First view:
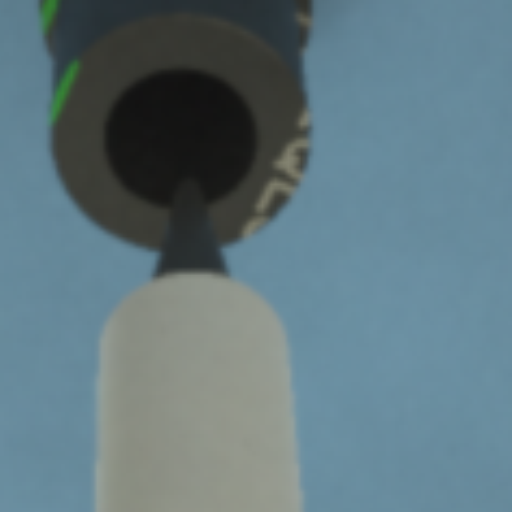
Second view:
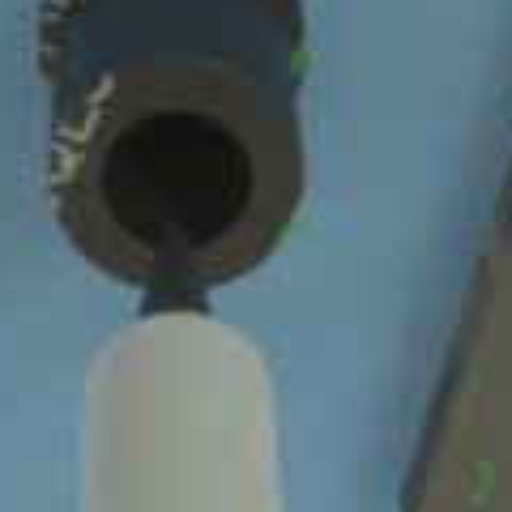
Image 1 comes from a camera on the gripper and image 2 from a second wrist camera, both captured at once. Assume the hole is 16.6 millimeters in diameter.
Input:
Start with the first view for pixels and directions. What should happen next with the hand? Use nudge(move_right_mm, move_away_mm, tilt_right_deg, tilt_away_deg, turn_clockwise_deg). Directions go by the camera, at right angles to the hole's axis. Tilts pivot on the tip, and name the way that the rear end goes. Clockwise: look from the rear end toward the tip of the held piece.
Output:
nudge(-0.6, 0.0, 0, 0, 0)

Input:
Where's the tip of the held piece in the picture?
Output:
(188, 188)

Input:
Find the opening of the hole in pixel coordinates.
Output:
(180, 140)

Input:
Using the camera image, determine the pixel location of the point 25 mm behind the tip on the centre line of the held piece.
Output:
(192, 320)

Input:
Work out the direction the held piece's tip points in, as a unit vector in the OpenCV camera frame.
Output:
[-0.04, -0.68, 0.73]

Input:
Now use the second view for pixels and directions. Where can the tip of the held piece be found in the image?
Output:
(172, 229)

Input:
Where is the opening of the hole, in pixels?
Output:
(177, 182)

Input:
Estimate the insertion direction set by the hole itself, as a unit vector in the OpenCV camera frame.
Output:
[-0.04, -0.69, 0.73]

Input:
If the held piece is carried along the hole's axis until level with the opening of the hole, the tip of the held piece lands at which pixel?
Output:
(171, 182)

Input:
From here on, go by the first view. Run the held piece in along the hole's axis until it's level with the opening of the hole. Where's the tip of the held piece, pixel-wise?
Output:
(186, 140)
